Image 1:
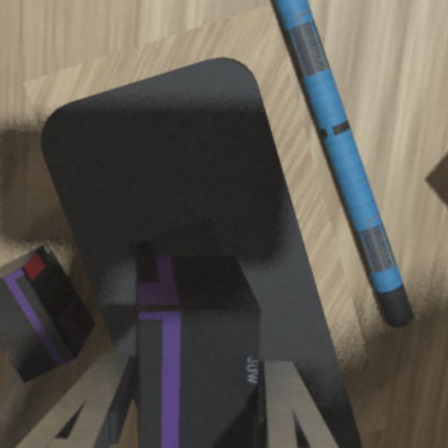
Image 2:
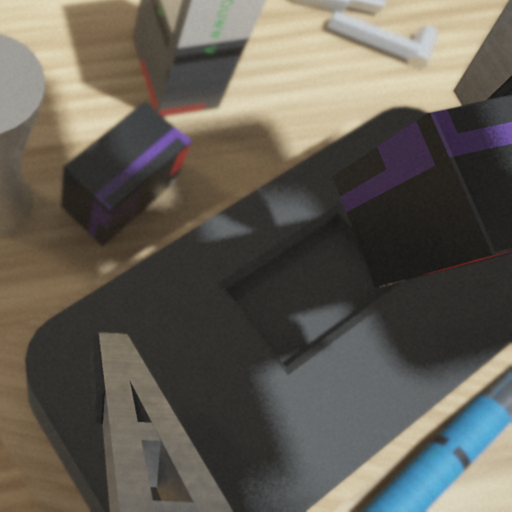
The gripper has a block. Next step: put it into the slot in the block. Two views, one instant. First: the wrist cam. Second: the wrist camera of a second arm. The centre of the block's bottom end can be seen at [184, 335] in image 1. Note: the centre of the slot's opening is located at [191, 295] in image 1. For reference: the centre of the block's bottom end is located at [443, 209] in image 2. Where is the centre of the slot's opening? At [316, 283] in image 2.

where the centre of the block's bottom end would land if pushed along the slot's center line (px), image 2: [347, 283]
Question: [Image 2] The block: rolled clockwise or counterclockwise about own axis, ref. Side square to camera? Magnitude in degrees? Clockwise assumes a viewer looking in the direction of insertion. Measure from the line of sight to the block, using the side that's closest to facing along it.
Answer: clockwise, 8.3°
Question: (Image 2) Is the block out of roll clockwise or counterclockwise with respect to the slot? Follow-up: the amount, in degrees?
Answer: clockwise, 18.8°
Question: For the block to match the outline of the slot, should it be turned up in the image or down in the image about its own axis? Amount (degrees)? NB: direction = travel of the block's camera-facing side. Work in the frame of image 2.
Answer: down, 18.8°
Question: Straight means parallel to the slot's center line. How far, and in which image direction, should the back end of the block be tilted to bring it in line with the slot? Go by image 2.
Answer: 2.3° to the left
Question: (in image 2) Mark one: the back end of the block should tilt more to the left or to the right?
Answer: left
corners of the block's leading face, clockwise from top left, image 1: [137, 256], [234, 255], [229, 407], [137, 412]
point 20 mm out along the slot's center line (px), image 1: [183, 331]
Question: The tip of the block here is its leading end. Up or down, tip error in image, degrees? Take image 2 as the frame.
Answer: Up 9.7°
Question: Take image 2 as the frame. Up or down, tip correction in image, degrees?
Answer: Down 9.7°
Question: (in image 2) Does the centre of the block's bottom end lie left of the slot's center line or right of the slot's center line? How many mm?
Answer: right, 6.4 mm
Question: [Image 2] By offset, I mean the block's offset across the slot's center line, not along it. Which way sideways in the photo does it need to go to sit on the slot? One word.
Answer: left
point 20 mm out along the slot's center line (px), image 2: [359, 246]
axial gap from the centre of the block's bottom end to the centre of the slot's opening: 35.2 mm
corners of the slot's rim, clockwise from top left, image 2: [226, 286], [340, 210], [404, 280], [288, 365]
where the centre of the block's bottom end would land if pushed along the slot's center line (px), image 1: [199, 271]
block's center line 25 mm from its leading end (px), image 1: [198, 408]
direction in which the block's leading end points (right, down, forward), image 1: [-0.16, -0.23, 0.96]
